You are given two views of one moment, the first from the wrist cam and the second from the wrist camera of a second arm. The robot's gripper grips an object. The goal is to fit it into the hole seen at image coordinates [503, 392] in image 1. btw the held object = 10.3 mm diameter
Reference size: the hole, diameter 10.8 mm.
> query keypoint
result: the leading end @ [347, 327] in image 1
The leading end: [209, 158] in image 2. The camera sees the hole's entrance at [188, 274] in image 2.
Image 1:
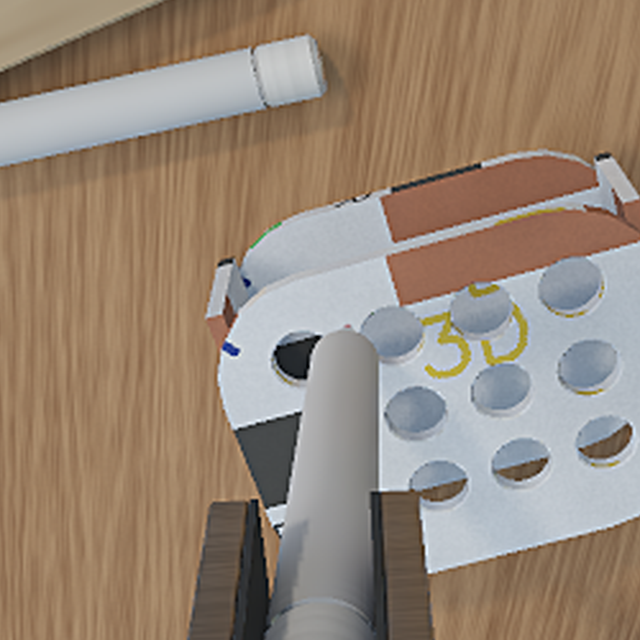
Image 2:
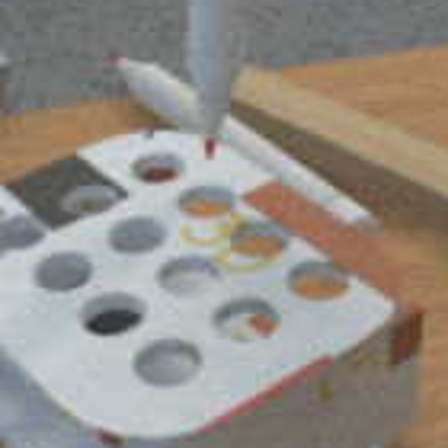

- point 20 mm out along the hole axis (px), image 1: [517, 448]
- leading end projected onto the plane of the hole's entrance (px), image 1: [347, 317]
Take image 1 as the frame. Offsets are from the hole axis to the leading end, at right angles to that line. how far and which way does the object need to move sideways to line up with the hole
24.6 mm right
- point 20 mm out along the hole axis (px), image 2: [179, 176]
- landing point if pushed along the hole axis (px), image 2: [210, 176]
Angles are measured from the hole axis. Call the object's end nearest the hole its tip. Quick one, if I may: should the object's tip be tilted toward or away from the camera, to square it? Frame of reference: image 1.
Toward
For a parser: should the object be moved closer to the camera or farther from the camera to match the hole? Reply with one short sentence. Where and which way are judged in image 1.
It should be moved farther from the camera.
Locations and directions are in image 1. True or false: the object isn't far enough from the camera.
True
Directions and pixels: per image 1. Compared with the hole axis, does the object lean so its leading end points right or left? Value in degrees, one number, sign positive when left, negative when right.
-1
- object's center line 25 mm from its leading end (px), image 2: [216, 36]
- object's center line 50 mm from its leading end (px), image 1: [338, 441]
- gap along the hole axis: 4.0 mm
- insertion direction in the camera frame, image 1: [-0.07, -0.51, 0.86]
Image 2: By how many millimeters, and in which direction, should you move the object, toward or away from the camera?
30.2 mm toward the camera
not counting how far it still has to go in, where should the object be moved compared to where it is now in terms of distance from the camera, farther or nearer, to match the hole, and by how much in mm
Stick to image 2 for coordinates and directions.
nearer, 30.2 mm
